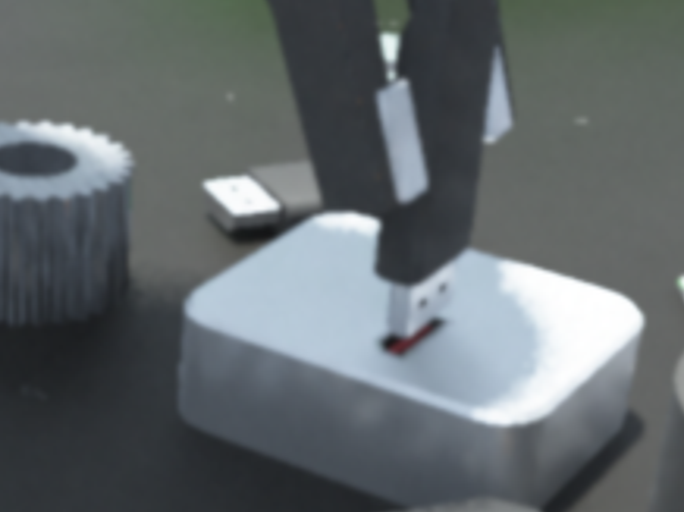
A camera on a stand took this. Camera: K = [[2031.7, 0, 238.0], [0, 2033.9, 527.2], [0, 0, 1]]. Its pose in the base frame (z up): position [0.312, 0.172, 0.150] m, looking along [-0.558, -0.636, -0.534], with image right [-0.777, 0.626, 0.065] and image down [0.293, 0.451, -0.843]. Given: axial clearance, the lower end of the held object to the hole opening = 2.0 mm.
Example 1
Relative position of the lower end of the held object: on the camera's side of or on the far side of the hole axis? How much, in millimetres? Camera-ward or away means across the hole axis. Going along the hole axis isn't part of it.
Far side, 1.6 mm
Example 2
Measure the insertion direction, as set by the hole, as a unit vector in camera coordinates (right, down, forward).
[-0.07, 0.84, 0.53]
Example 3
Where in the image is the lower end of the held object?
(415, 317)
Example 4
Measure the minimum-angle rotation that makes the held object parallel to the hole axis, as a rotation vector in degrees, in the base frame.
[0, -1, 0]
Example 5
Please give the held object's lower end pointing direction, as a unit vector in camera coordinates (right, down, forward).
[-0.06, 0.84, 0.55]
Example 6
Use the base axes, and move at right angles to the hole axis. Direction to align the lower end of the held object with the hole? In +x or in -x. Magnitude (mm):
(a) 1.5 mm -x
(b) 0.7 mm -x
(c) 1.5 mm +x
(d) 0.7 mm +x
c
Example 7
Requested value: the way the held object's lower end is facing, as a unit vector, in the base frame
[-0.01, 0.00, -1.00]
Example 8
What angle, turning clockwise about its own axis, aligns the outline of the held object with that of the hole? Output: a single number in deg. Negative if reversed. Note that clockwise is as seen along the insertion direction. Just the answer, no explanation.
0.0
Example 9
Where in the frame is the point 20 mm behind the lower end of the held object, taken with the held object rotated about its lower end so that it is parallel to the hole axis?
(431, 188)
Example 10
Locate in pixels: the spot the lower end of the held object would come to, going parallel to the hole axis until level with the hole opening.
(414, 329)
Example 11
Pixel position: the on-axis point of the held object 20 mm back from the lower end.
(430, 189)
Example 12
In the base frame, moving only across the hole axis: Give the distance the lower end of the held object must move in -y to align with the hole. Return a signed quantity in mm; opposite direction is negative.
-0.7
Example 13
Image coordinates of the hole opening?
(409, 334)
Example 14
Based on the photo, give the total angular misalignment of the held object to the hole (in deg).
0.9°
